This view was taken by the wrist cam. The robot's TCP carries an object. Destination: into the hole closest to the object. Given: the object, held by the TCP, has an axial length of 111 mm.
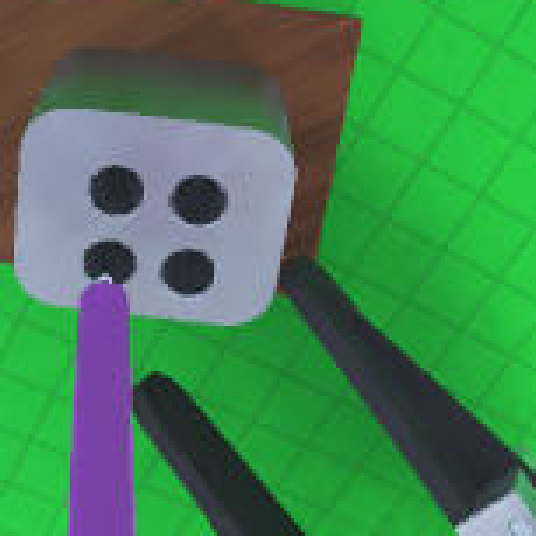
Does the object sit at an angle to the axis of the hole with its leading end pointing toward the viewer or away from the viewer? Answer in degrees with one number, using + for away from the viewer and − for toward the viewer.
2
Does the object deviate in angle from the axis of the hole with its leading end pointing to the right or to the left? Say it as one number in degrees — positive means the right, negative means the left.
-4
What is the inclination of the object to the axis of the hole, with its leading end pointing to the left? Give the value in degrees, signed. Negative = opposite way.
4
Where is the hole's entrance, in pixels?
(108, 265)
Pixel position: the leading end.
(104, 274)
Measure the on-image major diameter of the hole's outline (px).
52 px
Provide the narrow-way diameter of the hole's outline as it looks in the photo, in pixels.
46 px
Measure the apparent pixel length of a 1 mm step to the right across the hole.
4.8
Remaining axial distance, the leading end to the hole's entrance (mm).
8 mm
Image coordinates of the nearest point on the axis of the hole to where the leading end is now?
(105, 283)
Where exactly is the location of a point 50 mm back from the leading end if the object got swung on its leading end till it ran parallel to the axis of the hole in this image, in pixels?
(78, 413)
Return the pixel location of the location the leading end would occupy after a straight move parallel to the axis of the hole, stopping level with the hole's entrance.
(107, 256)
